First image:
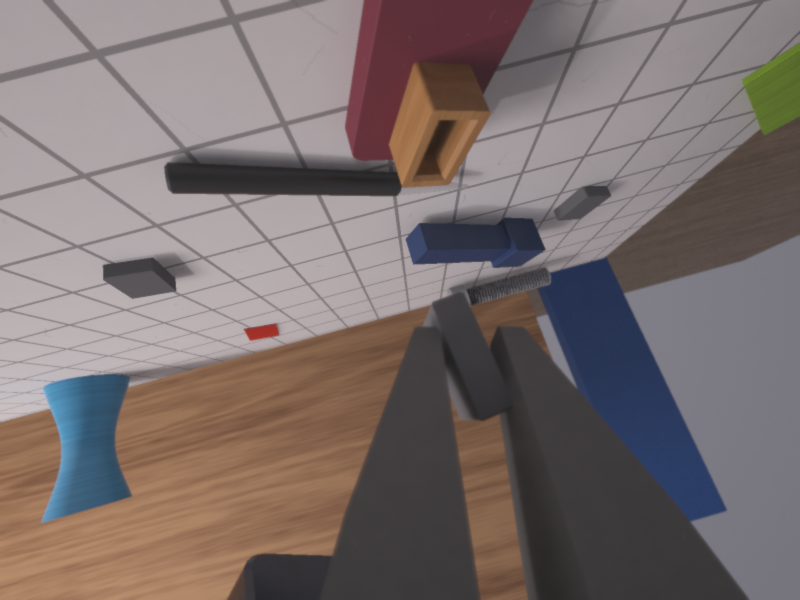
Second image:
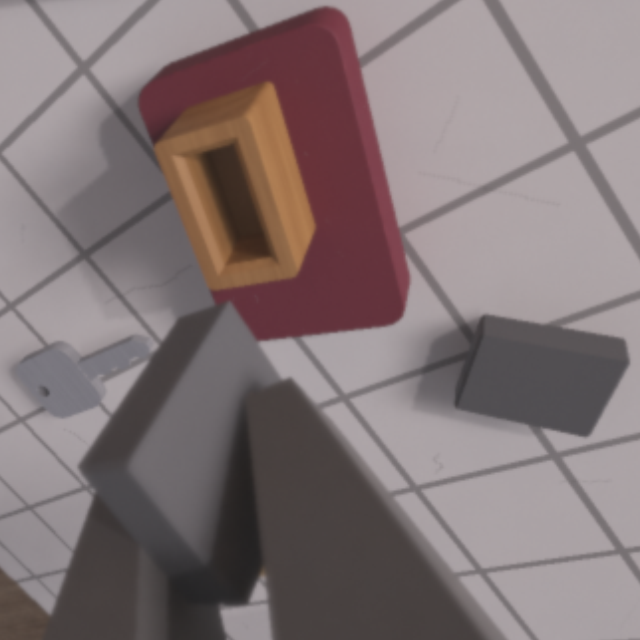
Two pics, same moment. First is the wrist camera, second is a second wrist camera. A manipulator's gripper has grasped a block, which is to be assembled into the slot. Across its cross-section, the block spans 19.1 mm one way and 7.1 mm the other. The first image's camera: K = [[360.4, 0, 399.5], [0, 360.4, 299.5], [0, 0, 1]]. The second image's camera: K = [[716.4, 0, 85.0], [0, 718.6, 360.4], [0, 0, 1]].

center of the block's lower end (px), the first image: [439, 309]
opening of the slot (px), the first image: [442, 153]
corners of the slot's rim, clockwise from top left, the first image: [441, 123], [472, 124], [442, 177], [416, 179]
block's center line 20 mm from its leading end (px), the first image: [476, 395]
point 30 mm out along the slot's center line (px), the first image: [476, 249]
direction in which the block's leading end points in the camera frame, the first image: [-0.36, -0.89, 0.27]
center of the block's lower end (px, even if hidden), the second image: [250, 372]
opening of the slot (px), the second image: [226, 211]
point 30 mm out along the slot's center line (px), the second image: [167, 312]
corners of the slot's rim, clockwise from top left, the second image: [181, 160], [231, 146], [270, 260], [222, 269]
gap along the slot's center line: 44.0 mm
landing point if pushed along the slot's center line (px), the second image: [321, 196]
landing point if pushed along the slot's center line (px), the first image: [390, 152]

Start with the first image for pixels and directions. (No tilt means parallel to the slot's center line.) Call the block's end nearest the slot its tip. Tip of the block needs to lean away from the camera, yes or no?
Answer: Yes

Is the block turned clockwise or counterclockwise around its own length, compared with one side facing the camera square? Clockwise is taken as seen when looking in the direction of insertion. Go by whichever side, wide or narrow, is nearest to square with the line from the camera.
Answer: clockwise

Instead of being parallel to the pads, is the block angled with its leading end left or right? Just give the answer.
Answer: left

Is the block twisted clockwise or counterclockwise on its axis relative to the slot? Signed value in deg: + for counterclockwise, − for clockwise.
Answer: 13

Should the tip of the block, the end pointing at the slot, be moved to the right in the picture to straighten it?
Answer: Yes

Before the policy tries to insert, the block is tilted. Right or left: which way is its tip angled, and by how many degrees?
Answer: Left, 6 degrees

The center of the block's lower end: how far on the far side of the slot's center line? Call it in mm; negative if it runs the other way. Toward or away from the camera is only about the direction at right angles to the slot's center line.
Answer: -8.7

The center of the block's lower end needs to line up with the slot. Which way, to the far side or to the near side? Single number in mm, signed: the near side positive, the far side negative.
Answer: -8.7

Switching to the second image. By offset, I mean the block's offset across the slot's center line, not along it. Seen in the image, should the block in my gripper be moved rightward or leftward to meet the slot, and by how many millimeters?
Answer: Leftward, 12.4 mm
